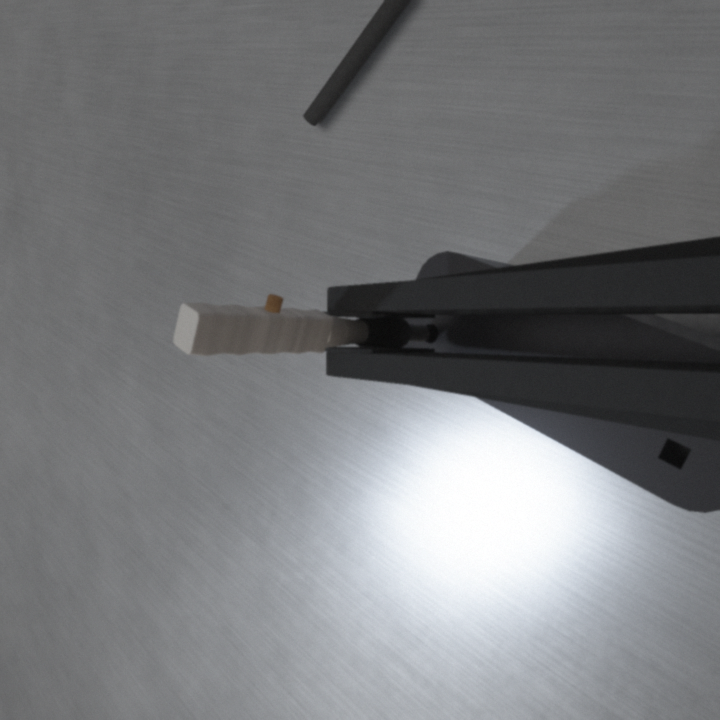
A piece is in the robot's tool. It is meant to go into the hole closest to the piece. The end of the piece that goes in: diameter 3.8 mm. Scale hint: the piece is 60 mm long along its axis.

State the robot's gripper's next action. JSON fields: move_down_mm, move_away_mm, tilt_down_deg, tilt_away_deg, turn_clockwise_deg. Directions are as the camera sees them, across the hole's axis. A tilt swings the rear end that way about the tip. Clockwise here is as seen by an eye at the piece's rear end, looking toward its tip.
{"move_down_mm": 0.0, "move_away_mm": -0.1, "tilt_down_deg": 0, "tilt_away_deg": 0, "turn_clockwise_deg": 0}
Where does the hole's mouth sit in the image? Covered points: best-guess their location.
[430, 333]
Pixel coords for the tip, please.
[422, 333]
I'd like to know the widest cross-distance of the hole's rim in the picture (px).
19
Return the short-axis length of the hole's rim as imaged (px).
16
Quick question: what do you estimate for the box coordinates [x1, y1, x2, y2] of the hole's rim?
[422, 323, 438, 343]
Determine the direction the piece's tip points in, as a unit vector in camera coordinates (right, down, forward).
[0.65, -0.03, 0.76]
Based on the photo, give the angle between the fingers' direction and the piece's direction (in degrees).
90
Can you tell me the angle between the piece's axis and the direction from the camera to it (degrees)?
34
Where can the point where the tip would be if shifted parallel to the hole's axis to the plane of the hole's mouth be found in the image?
[429, 333]
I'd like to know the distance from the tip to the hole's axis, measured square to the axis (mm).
0
